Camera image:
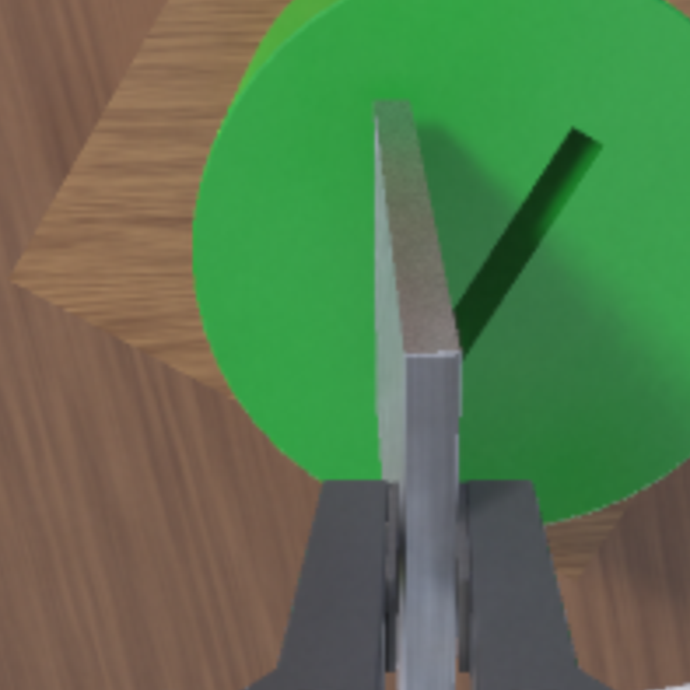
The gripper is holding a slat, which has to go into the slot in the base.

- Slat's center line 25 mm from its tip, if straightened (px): (393, 304)
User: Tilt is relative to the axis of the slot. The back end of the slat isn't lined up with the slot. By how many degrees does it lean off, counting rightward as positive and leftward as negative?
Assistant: +2°
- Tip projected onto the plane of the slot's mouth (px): (392, 245)
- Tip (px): (392, 254)
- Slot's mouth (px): (501, 269)
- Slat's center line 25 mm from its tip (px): (399, 316)
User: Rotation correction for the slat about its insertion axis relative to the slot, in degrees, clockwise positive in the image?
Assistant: +31
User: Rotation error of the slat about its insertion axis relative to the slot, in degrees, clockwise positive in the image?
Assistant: -31
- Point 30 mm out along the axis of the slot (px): (516, 329)
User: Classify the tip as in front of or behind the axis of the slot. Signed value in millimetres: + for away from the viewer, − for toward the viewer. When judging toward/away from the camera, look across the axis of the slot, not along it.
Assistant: -8
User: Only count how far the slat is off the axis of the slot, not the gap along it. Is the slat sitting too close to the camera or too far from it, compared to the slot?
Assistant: Too close
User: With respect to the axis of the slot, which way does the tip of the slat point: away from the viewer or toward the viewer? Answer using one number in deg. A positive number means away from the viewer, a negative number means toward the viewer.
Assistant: -6
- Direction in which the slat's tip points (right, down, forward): [-0.08, -0.32, 0.94]
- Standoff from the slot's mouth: 5 mm
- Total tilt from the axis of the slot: 6°
